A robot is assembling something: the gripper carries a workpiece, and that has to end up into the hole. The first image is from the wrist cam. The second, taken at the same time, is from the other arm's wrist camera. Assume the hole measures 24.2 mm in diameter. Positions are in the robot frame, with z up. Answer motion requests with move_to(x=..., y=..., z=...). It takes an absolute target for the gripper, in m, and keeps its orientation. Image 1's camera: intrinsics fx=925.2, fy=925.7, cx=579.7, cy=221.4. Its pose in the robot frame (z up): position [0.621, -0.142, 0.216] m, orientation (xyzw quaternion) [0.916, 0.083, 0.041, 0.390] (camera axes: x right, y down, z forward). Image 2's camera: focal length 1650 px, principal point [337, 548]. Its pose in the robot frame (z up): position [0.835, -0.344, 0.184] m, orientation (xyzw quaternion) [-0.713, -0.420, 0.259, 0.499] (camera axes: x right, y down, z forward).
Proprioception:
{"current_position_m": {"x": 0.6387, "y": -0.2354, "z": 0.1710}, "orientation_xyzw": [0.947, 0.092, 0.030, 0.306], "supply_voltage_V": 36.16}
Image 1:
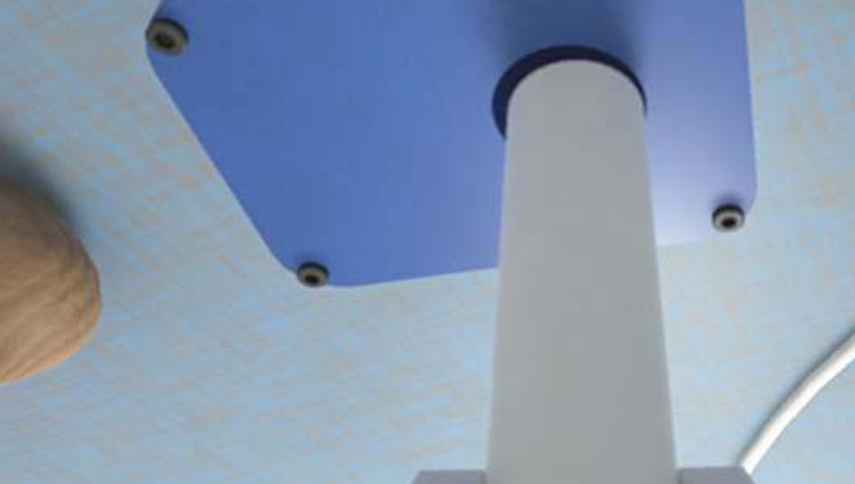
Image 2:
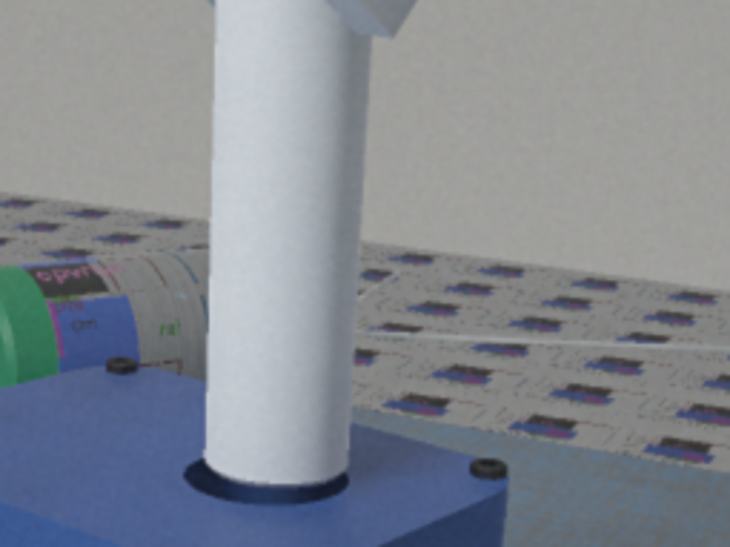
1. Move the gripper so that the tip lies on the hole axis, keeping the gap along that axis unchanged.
move_to(x=0.6378, y=-0.2365, z=0.1710)
